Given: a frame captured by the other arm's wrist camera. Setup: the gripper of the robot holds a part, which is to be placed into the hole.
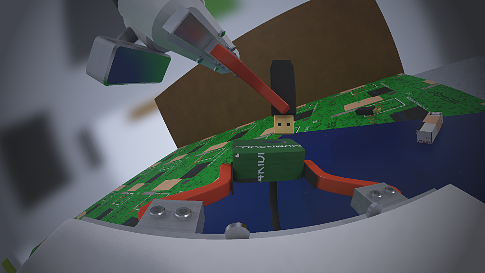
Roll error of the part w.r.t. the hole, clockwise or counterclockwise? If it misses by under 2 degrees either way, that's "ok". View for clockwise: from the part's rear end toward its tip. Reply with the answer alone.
clockwise
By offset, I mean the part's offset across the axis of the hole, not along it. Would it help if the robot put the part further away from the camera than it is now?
No
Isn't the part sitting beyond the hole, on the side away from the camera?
Yes
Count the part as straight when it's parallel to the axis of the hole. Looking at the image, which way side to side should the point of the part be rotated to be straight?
Left
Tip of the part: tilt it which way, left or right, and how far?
2° to the left
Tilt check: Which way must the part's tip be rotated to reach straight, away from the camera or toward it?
The tip must be rotated 17° away from the camera.
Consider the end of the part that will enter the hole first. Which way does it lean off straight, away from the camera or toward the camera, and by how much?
Toward the camera, 17°
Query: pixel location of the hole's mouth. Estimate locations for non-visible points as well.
(274, 141)
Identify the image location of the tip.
(283, 134)
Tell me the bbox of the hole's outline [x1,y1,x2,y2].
[262, 140, 286, 143]
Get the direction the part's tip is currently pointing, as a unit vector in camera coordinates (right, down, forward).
[-0.02, 1.00, -0.09]
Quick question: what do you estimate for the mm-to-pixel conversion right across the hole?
1.9
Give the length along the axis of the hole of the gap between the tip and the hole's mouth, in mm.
0.9
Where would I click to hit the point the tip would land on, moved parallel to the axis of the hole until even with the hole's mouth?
(283, 135)
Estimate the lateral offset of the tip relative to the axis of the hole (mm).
19.0
